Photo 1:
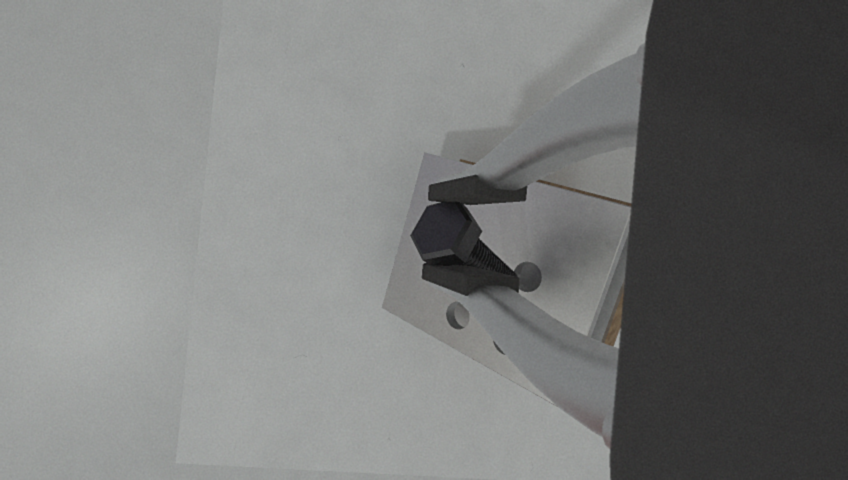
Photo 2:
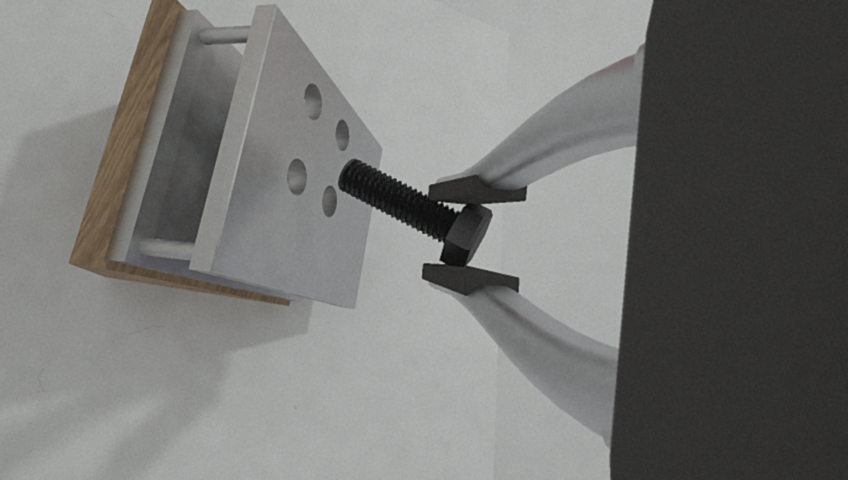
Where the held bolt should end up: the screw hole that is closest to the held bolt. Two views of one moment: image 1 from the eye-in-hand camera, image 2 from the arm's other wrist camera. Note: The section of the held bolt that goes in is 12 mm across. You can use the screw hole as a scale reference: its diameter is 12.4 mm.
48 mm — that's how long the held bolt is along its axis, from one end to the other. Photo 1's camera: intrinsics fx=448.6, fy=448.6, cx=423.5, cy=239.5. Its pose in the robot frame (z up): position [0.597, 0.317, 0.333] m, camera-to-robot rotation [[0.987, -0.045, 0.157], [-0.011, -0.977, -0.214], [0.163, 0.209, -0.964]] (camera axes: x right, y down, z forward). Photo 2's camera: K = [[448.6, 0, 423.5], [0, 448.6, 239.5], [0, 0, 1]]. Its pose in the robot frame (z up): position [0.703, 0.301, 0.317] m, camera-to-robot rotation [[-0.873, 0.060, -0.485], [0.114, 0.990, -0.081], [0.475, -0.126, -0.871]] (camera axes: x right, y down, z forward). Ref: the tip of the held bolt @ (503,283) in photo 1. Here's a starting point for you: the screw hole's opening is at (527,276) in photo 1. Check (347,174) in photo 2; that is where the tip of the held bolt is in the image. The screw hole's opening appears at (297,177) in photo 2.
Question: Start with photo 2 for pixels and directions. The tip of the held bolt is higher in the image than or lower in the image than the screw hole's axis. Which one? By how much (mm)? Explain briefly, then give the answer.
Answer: Leading end at (347,174), screw hole at (297,177)
Gap along the axis ≈ 17.6 mm
Pushed straight in, it lands at (300,171)
Its miss has a component of 5.4 px up in the image
Scale that way ≈ 2.99 px/mm
Offset = 5.4 / 2.99 = 1.8 mm
Final answer: 1.8 mm higher
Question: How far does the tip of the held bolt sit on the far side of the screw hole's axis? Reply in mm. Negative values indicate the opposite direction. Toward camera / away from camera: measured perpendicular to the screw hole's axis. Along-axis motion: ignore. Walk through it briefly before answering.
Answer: Photo 2: leading end at (347,174), screw hole at (297,177)
Photo 1: leading end at (503,283), screw hole at (527,276)
Let g be the gap along the axis, d the offset away from photo 2's camera, and s the offset downward in photo 2
s ≈ -1.8 mm
In photo 2 it looks 15.9 mm out along the axis: 0.85 g + 0.52 d = 15.9
In photo 1 it looks 8.7 mm out along the axis: 0.4 g + 0.91 d - 0.08 s = 8.7
Solving: g = 17.7 mm, d = 1.6 mm
Final answer: 1.6
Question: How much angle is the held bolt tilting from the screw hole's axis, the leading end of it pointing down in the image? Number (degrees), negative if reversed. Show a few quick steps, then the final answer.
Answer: Leading end at (347,174)
30 mm back along its center line: (426,215)
If it were straight, that would be at (436,178)
The difference has a component of 37.4 px down in the image
At about 3.21 px/mm, that's 37.4 / 3.21 = 11.7 mm
Its rear end leans asin(11.7 / 30) = 23° that way, so its leading end points up in the image
Final answer: -23
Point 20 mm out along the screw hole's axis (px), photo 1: (505,278)
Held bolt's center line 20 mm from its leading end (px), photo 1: (480,263)
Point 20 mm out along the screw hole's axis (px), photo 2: (352,179)
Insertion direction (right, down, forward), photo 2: [-0.96, -0.08, 0.26]
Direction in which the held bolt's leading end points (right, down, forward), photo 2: [-0.86, -0.46, 0.21]
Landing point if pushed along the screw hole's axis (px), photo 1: (523,281)
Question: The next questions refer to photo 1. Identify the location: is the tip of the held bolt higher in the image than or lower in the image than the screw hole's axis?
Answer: Lower
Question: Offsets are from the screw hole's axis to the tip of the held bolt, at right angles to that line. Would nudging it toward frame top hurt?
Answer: No
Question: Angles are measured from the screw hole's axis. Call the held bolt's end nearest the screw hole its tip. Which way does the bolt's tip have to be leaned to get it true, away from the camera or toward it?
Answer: Toward
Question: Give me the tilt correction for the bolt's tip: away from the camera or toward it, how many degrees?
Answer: Toward the camera, 3°
